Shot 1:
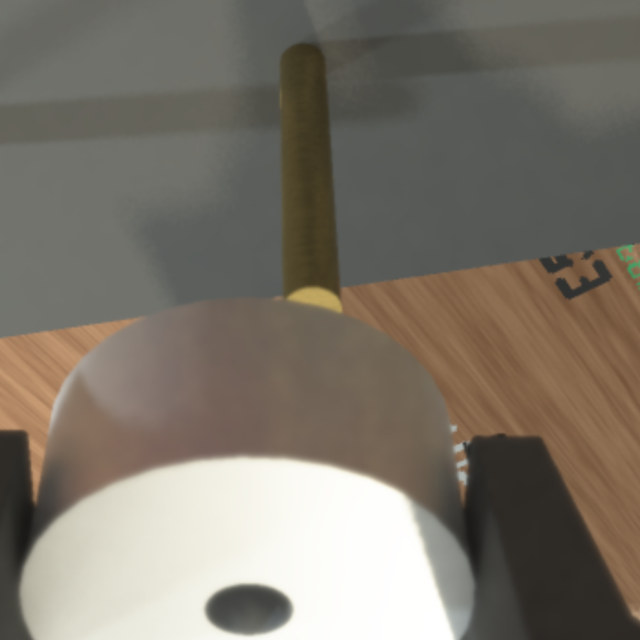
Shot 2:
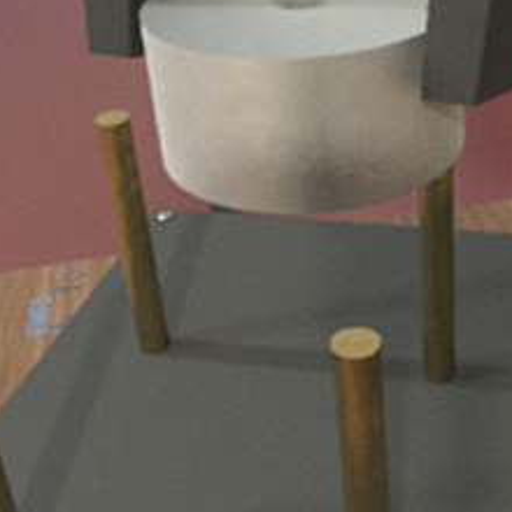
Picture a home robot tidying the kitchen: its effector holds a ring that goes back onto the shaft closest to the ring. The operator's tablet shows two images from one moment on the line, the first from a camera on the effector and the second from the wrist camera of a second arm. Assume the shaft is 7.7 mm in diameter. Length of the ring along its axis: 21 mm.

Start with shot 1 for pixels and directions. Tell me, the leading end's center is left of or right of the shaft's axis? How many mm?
7.3 mm left
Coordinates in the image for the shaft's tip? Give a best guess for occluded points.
[312, 310]
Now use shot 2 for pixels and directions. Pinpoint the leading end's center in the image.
[314, 141]
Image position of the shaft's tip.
[355, 342]
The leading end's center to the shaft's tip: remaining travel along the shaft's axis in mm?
29.7 mm
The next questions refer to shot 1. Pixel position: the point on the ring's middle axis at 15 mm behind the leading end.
[250, 559]
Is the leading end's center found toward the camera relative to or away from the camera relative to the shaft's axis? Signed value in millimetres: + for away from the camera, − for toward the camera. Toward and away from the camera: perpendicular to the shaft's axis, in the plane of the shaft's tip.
-6.2
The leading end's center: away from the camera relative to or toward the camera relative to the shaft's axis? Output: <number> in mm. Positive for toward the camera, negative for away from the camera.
6.2
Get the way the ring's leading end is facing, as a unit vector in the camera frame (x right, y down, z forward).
[-0.03, -0.69, 0.73]
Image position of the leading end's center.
[251, 447]
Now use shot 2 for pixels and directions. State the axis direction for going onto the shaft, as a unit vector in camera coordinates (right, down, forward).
[0.05, 0.86, 0.51]
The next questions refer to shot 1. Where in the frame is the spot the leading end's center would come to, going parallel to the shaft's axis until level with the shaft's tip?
[254, 273]
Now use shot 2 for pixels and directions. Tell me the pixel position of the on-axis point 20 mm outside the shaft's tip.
[347, 228]
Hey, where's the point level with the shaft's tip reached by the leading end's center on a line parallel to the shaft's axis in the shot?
[328, 311]
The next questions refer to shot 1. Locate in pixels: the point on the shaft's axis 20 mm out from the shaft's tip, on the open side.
[316, 422]
